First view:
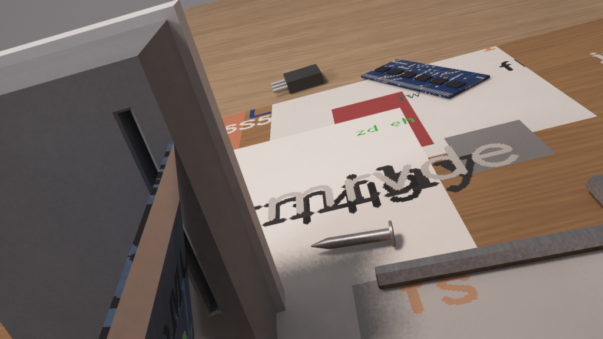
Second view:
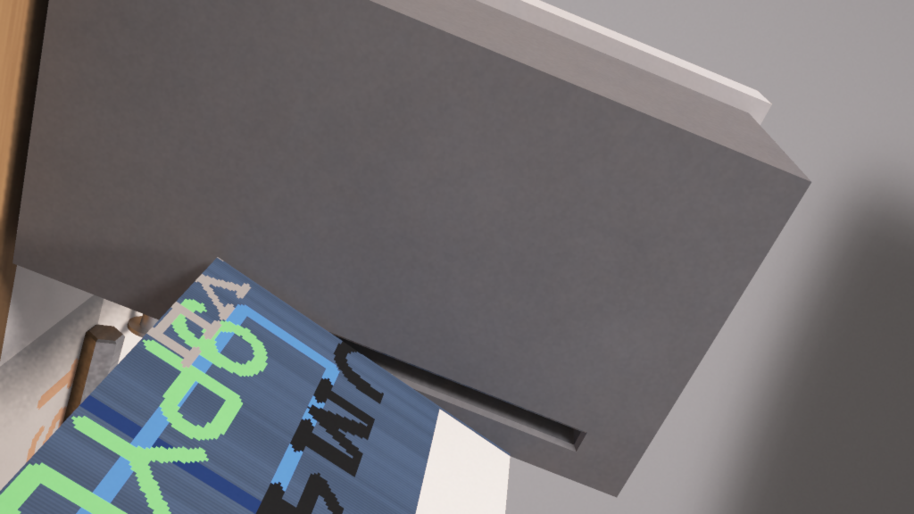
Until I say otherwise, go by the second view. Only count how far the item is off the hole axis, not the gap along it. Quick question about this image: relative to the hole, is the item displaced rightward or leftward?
It's displaced leftward.
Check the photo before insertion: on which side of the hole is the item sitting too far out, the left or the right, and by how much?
The left, 7 mm
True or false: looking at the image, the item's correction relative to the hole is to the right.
True
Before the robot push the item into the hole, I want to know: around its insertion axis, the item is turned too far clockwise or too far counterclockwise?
Too far clockwise
